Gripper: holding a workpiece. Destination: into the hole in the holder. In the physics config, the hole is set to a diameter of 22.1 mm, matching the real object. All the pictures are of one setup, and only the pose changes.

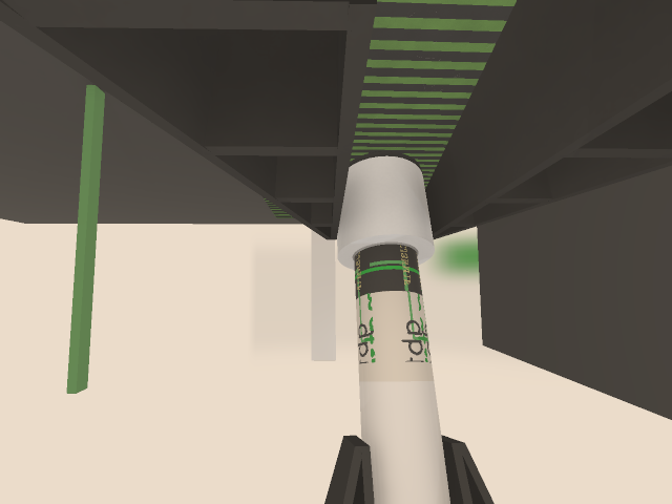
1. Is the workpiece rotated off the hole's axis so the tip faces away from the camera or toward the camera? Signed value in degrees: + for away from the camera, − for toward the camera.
0
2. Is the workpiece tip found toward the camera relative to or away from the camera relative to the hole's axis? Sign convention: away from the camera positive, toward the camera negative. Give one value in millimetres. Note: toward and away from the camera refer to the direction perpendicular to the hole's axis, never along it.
0.0
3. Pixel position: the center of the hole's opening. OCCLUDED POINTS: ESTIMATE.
(384, 256)
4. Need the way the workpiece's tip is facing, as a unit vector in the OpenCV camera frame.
[0.00, -0.92, 0.40]
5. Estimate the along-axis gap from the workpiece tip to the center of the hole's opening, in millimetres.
0.2 mm

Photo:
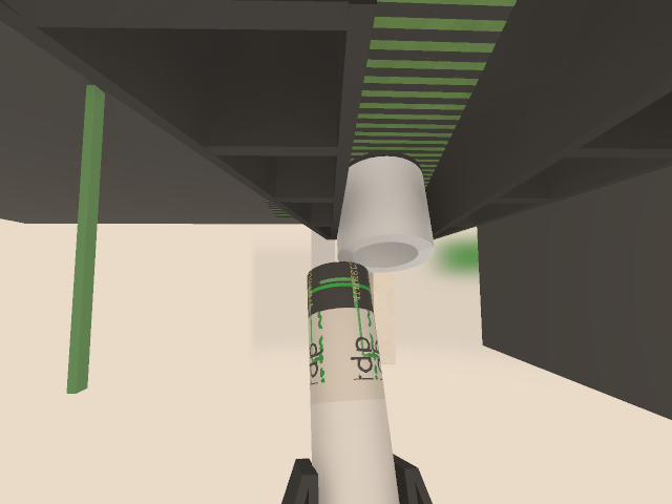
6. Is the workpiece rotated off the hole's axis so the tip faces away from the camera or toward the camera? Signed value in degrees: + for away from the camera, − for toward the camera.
4
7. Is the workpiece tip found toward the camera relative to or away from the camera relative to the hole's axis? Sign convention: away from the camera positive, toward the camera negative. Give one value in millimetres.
1.1
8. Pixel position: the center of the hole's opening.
(384, 256)
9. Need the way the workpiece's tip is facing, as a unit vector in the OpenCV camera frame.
[-0.06, -0.88, 0.46]
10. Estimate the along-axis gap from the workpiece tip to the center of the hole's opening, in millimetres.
5.5 mm

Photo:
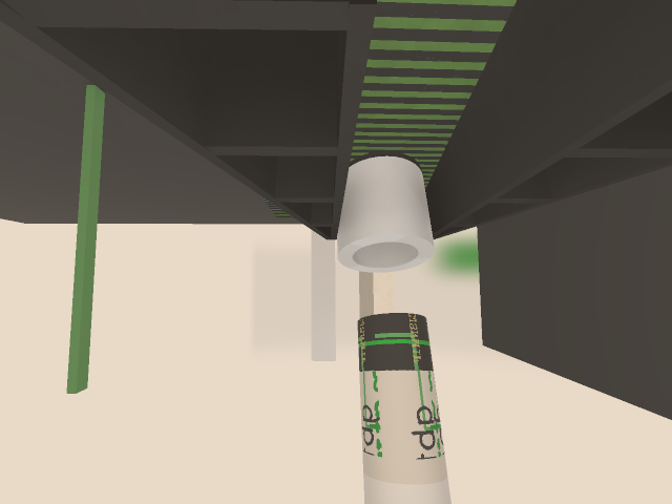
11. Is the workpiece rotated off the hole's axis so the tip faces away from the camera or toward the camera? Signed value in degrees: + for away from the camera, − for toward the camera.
0
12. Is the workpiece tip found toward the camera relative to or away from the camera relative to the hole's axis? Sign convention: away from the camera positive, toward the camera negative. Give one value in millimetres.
-0.1
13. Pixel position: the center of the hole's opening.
(384, 256)
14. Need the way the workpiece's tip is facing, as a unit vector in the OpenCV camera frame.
[0.00, -0.92, 0.40]
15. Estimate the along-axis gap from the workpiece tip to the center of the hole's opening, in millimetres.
21.5 mm

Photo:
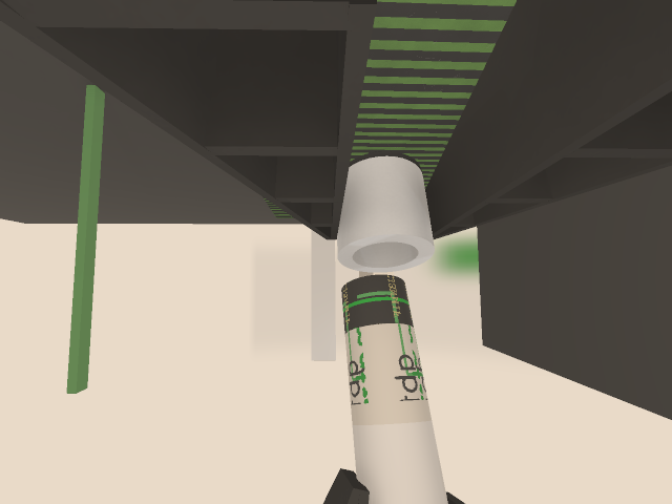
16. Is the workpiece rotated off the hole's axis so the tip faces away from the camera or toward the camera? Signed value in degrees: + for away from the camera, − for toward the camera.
5
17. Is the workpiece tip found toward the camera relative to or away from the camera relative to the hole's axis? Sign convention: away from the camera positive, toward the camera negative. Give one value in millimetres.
0.7
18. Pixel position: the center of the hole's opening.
(384, 256)
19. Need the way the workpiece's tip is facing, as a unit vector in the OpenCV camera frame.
[-0.06, -0.88, 0.48]
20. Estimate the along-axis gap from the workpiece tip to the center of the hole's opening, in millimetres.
10.4 mm

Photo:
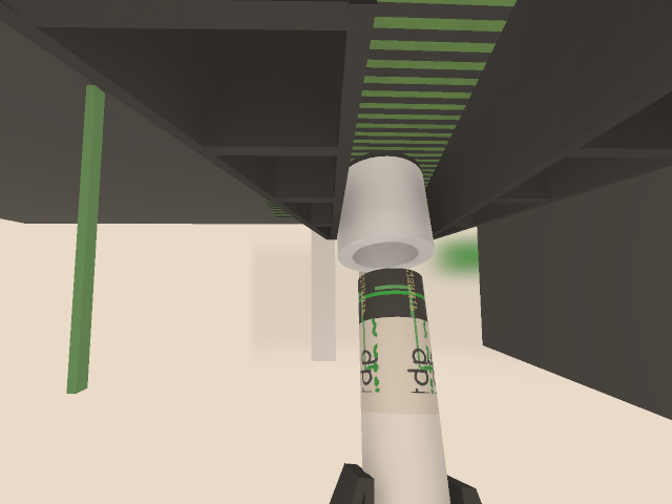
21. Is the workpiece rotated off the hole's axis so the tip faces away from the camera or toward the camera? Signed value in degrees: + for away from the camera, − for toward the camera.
2
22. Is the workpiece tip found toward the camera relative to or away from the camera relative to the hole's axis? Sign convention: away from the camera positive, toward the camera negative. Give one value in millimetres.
1.5
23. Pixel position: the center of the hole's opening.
(384, 256)
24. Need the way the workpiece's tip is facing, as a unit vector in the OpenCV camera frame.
[0.02, -0.90, 0.43]
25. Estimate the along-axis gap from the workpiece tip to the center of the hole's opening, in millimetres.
7.9 mm

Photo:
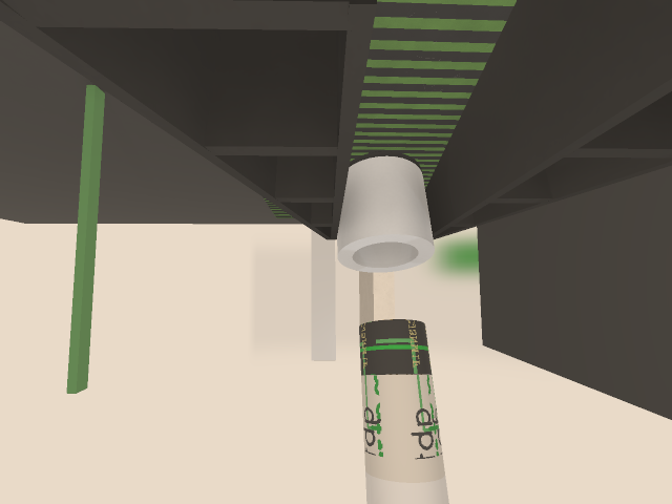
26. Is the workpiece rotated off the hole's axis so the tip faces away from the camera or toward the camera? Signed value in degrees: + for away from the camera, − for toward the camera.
0
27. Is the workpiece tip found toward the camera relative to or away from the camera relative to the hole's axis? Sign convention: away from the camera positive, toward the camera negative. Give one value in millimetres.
4.5
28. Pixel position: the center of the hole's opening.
(384, 256)
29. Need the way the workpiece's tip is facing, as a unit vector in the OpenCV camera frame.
[-0.01, -0.92, 0.40]
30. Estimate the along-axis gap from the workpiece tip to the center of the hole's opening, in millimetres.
22.4 mm

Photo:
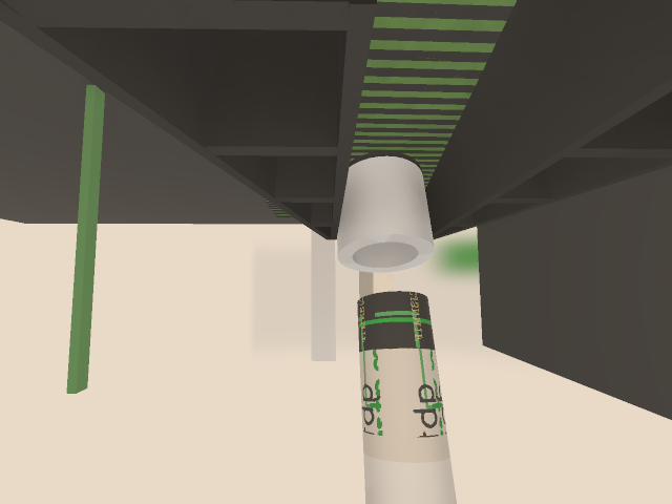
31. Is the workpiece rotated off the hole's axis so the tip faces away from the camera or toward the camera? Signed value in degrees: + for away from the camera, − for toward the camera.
0
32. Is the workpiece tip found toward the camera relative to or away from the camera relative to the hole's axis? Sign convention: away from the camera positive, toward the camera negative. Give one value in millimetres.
-4.5
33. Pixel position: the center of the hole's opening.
(384, 256)
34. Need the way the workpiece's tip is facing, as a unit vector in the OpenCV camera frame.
[0.00, -0.92, 0.40]
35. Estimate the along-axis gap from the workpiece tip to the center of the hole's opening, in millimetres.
16.5 mm

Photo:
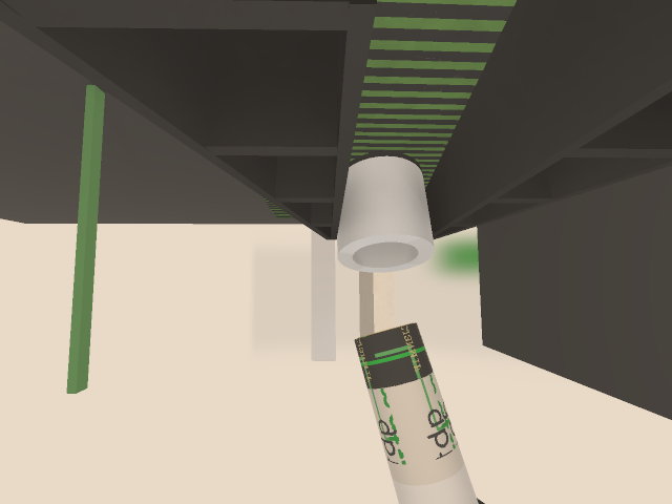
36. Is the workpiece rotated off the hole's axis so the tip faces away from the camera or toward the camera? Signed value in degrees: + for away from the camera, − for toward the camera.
-8
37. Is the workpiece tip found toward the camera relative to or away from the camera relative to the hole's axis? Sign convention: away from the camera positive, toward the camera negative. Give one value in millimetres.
5.6
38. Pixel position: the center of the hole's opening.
(384, 256)
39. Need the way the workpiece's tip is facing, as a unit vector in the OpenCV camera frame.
[-0.25, -0.92, 0.29]
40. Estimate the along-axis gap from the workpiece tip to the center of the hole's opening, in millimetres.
23.9 mm
